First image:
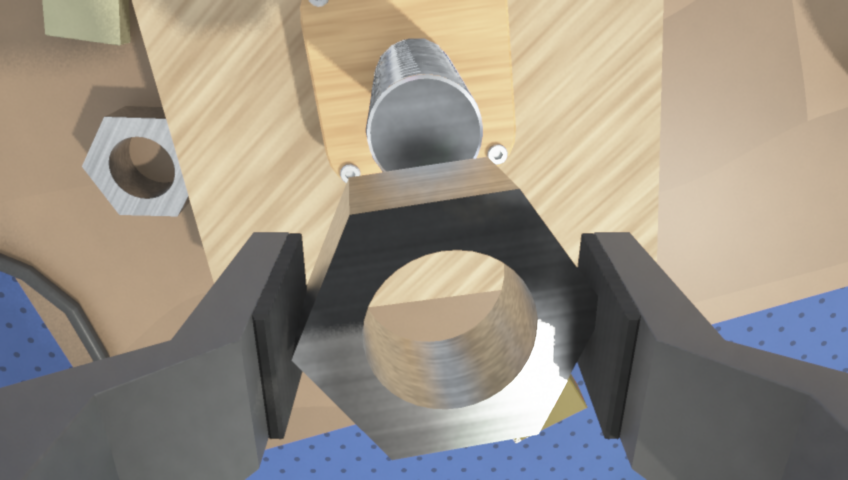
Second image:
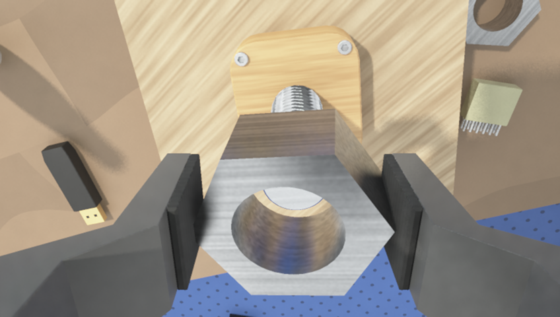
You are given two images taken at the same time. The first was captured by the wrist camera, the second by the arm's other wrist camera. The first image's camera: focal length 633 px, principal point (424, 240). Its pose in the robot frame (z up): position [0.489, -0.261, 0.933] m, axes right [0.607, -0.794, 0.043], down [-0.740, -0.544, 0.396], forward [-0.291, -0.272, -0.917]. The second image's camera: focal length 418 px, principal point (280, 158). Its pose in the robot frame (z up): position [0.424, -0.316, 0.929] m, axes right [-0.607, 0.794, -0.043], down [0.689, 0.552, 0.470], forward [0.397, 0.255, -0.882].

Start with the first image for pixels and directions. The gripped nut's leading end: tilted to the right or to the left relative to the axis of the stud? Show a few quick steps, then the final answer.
Leading end at (432, 276)
10 mm back along its center line: (443, 307)
If it were straight, that would be at (437, 312)
The difference has a component of 6.4 px to the right
At about 7.94 px/mm, that's 6.4 / 7.94 = 0.8 mm
Its back end leans asin(0.8 / 10) = 5° that way, so its leading end points to the left
=> left
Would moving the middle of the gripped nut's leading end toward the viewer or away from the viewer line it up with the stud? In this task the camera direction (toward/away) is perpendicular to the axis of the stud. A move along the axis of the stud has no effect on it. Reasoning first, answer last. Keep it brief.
The first image: leading end at (432, 276), stud at (425, 134)
The second image: leading end at (295, 179), stud at (295, 182)
Let g be the gap along the axis, d the offset away from the first image's camera, and s the offset to the right in the first image
s ≈ -2.0 mm
In the first image it looks 19.6 mm out along the axis: 0.24 g + 0.97 d + 0.04 s = 19.6
In the second image it looks -0.7 mm out along the axis: 0.52 g - 0.85 d + 0.12 s = -0.7
Solving: g = 23.0 mm, d = 14.6 mm
=> toward
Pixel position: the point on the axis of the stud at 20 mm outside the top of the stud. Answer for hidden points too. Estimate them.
(432, 170)
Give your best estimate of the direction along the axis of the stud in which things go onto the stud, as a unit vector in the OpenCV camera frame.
[-0.04, -0.40, 0.92]
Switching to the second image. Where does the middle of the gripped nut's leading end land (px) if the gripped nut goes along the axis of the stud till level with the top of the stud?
(296, 134)
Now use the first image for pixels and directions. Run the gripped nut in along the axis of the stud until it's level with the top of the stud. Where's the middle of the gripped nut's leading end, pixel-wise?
(425, 217)
